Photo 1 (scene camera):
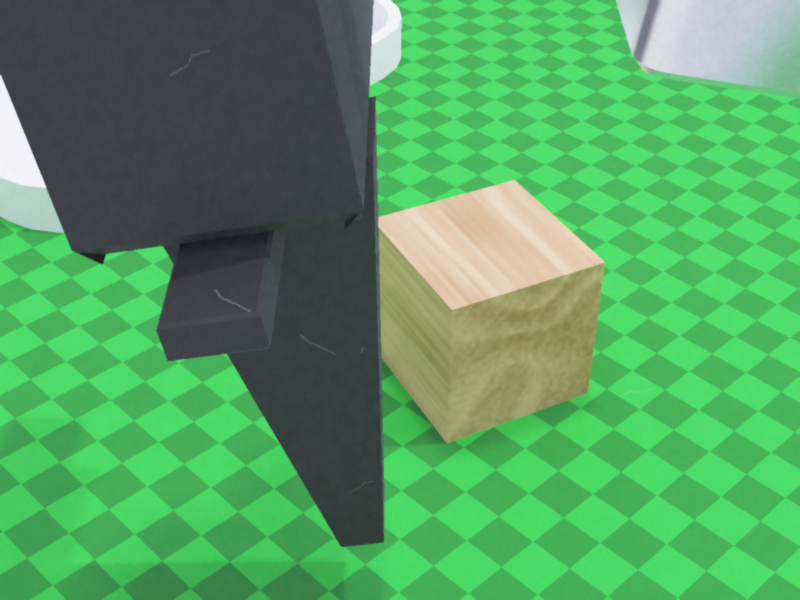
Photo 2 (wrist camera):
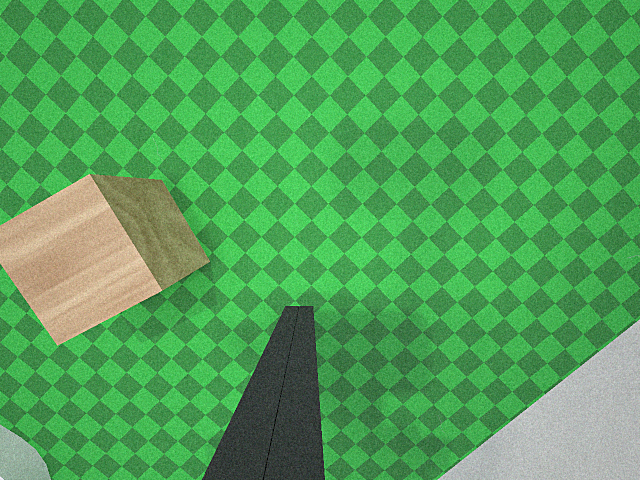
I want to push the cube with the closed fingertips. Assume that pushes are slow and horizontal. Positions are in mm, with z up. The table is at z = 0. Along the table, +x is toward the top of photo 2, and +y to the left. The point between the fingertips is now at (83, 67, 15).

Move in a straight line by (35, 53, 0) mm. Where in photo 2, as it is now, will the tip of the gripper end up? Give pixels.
(163, 227)

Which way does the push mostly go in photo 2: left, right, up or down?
left

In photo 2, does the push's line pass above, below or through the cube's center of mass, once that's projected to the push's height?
Above it

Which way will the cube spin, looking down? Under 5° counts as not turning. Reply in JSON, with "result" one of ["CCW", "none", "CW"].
{"result": "CCW"}

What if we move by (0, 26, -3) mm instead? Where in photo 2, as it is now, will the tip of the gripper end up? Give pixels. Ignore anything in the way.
(237, 310)
